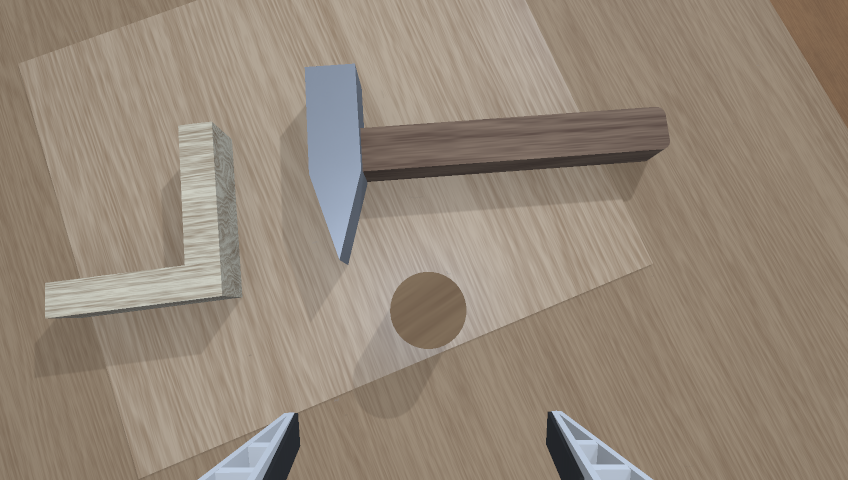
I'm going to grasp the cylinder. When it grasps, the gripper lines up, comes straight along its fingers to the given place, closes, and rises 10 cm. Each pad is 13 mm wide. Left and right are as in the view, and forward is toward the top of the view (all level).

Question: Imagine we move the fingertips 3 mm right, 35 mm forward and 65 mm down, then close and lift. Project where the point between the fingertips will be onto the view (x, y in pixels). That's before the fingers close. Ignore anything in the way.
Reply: (429, 321)

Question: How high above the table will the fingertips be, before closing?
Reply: 35 mm

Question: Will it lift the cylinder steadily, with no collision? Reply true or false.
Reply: false

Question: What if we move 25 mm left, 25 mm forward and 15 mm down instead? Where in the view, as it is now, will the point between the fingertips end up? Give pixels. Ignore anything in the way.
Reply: (359, 352)

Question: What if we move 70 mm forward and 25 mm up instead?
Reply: (423, 219)

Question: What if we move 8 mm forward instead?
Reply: (423, 404)

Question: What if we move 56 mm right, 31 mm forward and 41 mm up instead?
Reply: (627, 347)

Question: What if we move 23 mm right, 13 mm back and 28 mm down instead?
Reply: (480, 443)

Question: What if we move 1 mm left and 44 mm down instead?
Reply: (420, 402)
